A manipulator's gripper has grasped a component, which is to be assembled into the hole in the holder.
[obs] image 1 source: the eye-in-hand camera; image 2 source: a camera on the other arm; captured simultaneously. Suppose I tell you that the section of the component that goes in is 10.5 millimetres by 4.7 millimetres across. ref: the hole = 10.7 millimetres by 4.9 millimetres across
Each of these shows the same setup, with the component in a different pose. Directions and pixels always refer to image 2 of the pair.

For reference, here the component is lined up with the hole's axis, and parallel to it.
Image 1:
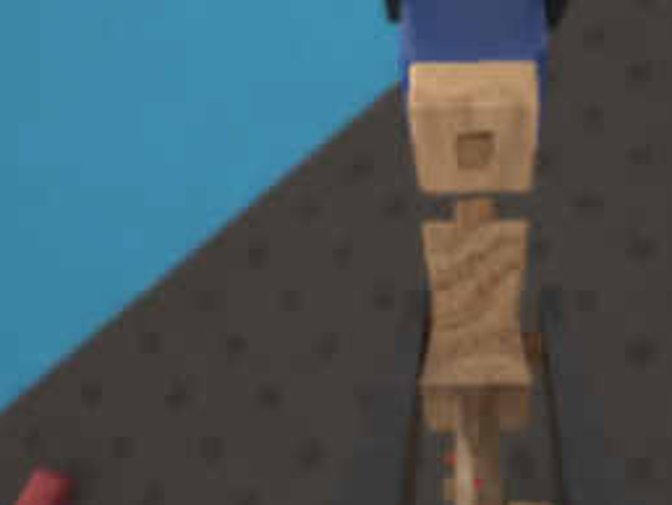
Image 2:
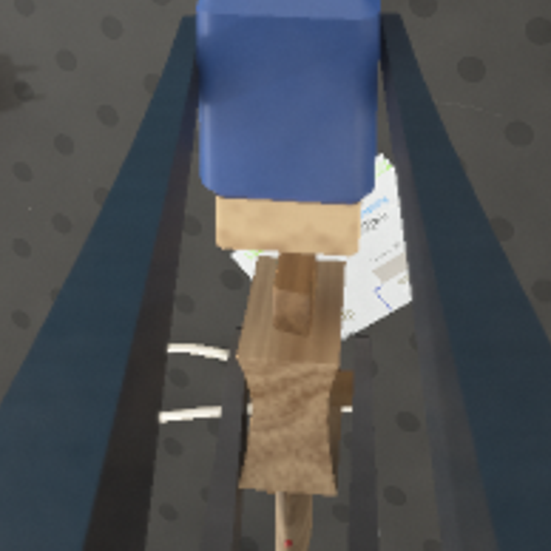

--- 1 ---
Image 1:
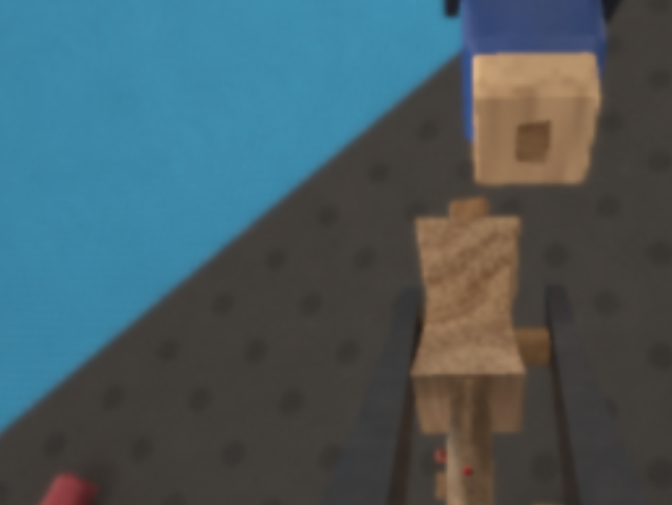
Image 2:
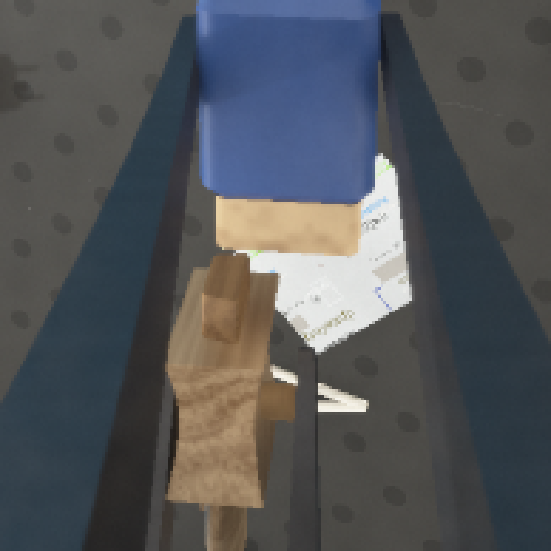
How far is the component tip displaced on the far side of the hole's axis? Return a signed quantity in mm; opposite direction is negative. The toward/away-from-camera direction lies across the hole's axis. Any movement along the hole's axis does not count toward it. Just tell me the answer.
+1.1

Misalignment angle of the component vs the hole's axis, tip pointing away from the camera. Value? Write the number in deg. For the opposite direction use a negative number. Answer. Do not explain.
+3

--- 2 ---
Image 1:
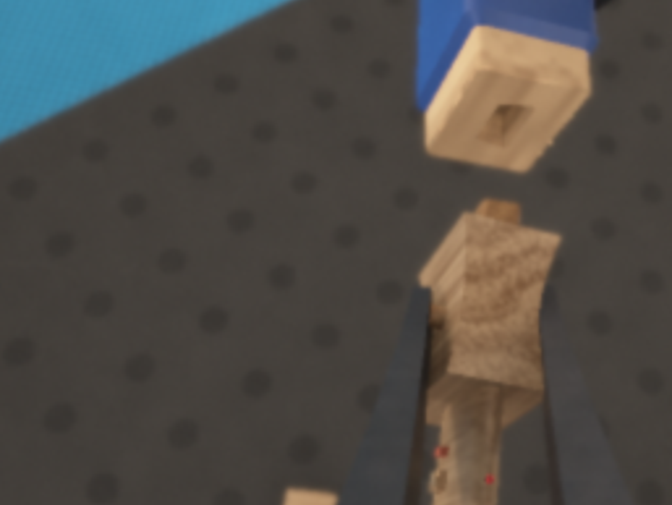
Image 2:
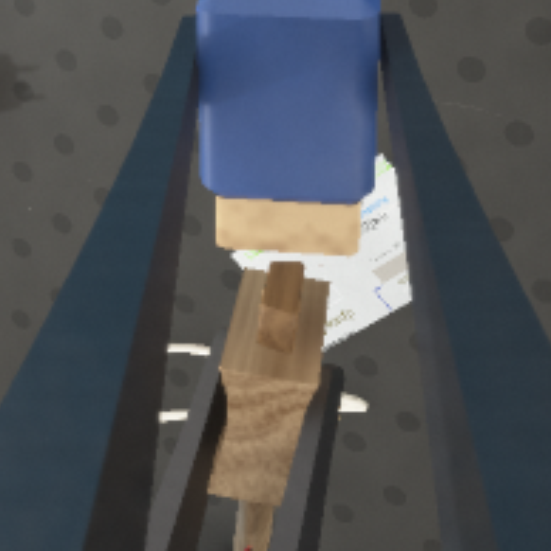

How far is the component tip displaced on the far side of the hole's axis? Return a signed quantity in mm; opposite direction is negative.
+1.8

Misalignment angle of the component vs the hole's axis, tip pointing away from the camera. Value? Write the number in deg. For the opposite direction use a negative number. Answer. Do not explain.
-1

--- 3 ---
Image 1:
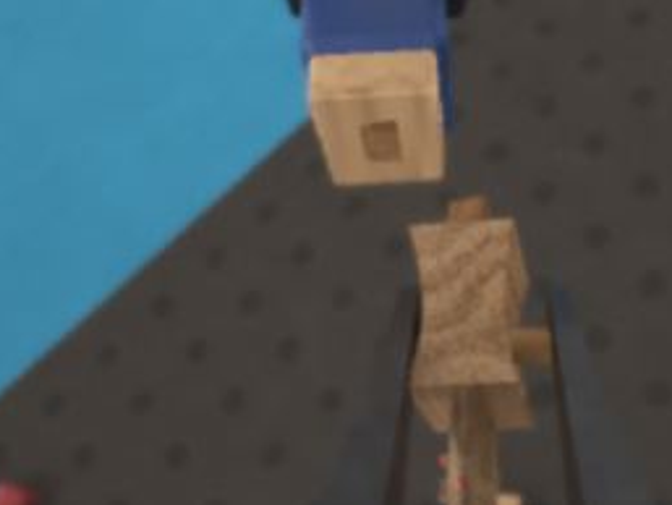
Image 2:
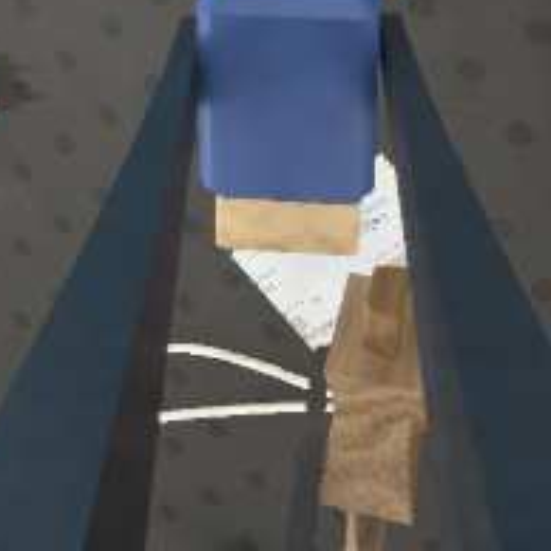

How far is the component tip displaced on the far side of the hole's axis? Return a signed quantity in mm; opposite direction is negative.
-0.4

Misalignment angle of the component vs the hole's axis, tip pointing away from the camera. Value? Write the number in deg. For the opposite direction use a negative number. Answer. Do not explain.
0
